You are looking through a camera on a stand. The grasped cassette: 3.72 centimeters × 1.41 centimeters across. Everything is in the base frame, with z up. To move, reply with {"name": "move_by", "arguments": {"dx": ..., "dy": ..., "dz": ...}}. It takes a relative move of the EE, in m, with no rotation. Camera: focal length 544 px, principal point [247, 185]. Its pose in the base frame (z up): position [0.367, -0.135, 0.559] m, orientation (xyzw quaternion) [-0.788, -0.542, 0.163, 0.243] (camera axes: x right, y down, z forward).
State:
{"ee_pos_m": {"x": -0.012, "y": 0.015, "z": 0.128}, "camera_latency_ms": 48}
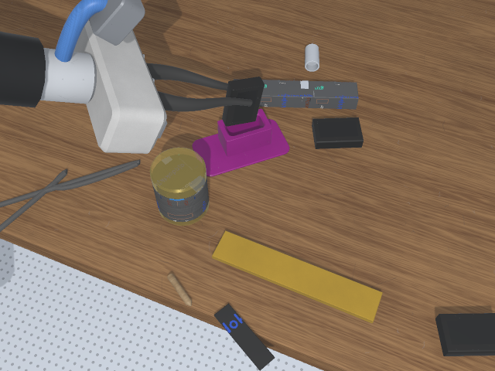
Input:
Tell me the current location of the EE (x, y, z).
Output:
{"x": -0.012, "y": 0.015, "z": 0.128}
